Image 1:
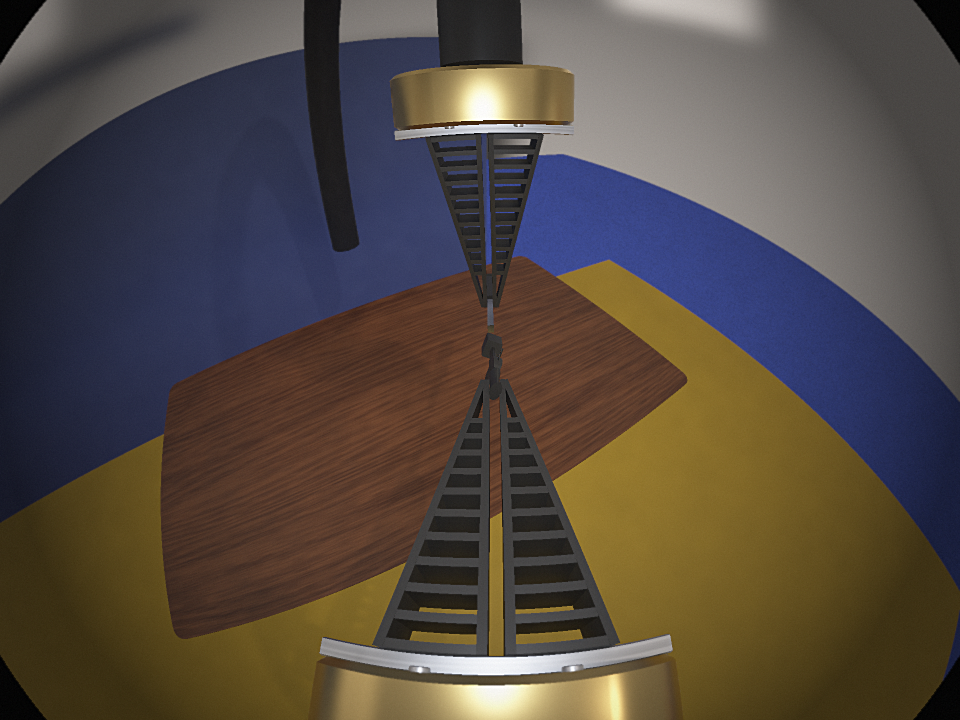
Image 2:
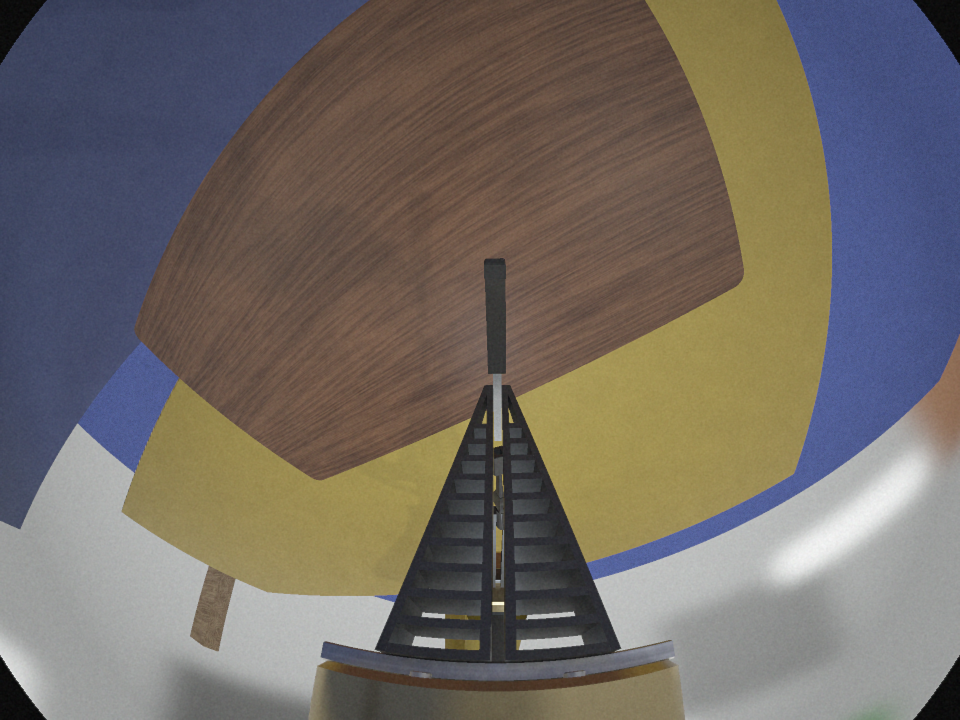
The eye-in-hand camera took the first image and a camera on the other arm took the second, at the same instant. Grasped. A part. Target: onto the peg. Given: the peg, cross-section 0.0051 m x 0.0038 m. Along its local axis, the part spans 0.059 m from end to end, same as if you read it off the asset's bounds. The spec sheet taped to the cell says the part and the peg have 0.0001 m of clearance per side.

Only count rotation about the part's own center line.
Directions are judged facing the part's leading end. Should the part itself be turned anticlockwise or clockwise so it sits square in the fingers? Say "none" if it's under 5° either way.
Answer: clockwise
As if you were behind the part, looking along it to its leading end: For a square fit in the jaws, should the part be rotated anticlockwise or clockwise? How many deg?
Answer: anticlockwise, 21°
